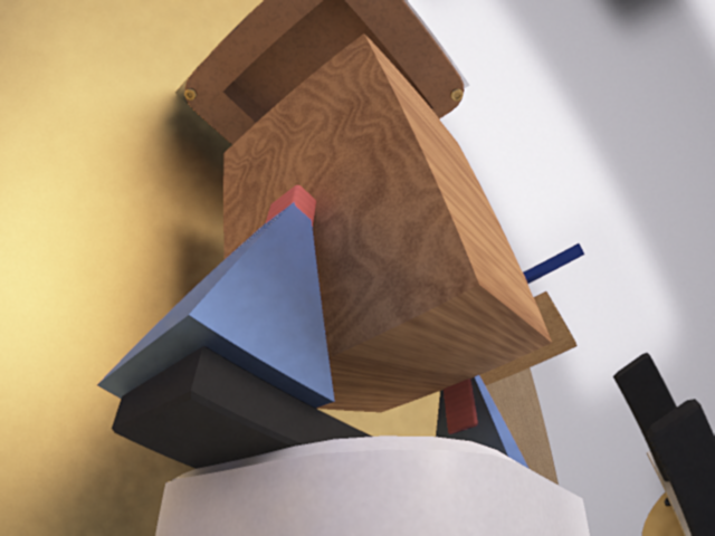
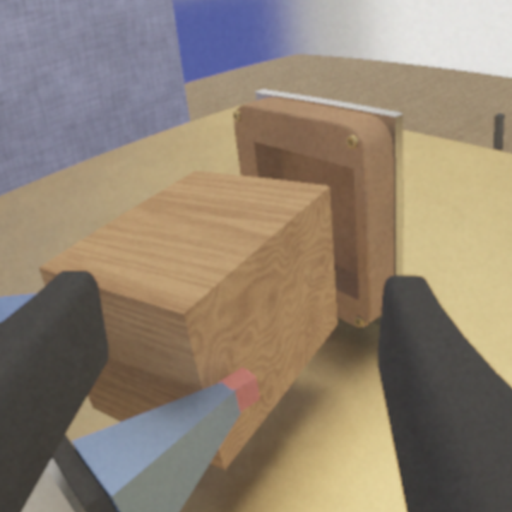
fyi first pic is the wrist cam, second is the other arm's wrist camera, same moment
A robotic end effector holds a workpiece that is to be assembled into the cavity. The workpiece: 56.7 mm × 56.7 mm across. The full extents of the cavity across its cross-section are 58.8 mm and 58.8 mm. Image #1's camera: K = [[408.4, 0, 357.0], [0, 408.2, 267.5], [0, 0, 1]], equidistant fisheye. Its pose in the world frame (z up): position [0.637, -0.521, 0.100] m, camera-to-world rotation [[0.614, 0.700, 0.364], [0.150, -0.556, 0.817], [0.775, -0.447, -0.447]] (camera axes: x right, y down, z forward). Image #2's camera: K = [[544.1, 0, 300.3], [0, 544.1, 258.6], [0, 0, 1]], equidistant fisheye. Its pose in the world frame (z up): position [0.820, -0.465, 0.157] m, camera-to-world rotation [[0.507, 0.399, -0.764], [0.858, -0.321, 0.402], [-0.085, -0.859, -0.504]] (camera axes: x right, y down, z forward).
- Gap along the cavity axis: 30.0 mm
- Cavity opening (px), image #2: [305, 218]
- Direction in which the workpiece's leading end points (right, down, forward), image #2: [0.47, -0.47, 0.75]
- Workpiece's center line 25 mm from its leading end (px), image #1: [364, 199]
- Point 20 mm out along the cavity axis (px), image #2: [269, 236]
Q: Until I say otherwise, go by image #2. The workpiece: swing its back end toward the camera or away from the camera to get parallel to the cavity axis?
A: Away
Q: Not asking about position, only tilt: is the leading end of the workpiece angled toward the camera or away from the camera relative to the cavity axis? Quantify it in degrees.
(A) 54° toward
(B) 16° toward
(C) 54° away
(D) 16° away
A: D
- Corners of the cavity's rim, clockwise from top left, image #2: [253, 141], [353, 168], [359, 300], [268, 256]
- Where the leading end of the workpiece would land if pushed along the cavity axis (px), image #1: [350, 110]
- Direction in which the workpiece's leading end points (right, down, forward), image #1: [-0.20, -0.84, 0.51]
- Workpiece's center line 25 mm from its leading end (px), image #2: [228, 280]
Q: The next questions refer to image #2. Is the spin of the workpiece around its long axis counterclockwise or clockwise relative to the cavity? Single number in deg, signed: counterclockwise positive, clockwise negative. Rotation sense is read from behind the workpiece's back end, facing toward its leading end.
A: 0
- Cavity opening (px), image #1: [327, 96]
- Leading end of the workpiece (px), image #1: [347, 144]
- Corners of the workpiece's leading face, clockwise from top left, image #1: [224, 153], [364, 33], [457, 142], [337, 220]
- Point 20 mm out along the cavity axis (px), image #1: [322, 115]
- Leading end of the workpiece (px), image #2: [265, 247]
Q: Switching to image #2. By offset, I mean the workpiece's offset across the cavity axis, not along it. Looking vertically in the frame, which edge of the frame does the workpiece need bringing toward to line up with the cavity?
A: The top edge
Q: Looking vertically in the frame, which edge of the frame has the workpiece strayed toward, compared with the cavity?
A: The bottom edge
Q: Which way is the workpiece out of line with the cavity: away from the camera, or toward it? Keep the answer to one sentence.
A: It is out of line toward the camera.
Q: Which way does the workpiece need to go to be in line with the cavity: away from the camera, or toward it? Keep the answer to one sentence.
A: It needs to go away from the camera.
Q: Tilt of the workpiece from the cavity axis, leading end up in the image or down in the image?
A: Up
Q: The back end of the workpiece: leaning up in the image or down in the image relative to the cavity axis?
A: Down
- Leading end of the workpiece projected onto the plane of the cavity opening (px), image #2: [321, 218]
